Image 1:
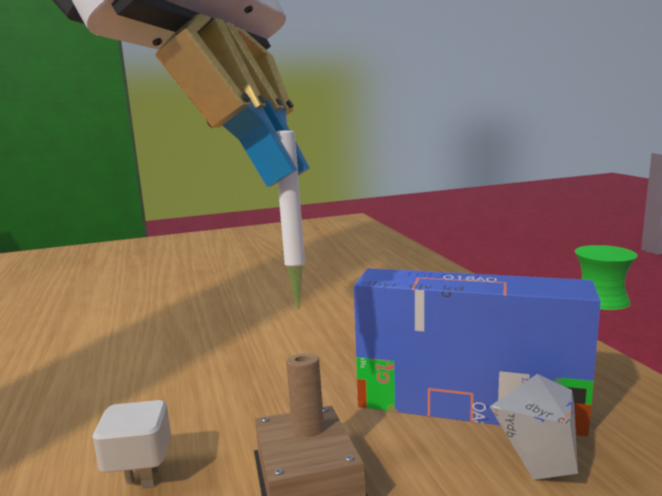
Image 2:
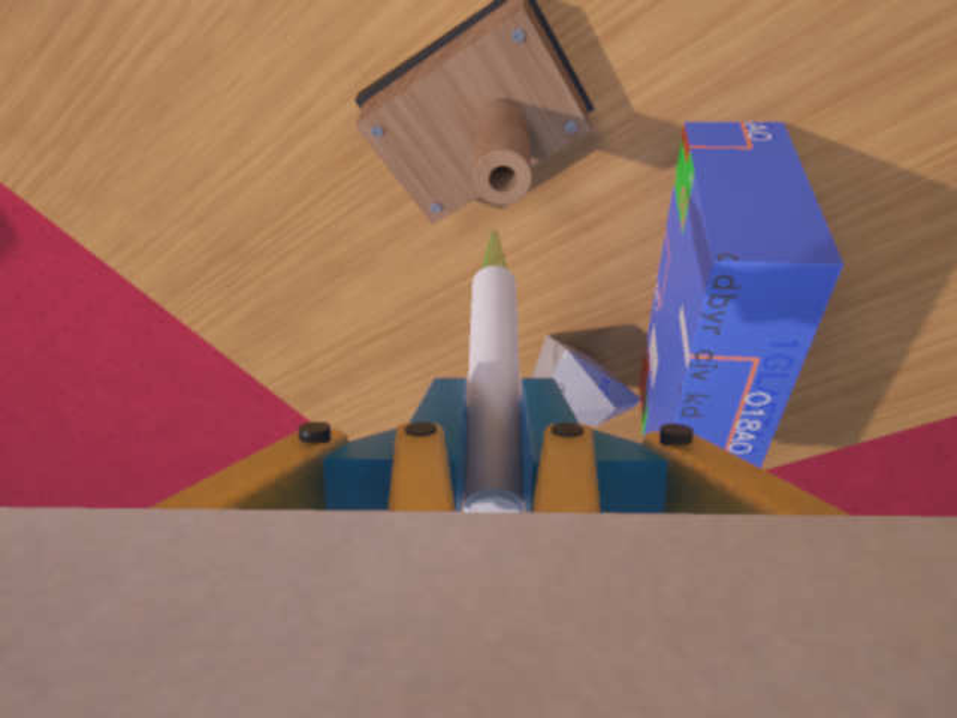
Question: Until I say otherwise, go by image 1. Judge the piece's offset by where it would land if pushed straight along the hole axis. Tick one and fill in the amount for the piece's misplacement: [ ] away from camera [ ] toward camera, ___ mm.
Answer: Toward camera, 2.6 mm
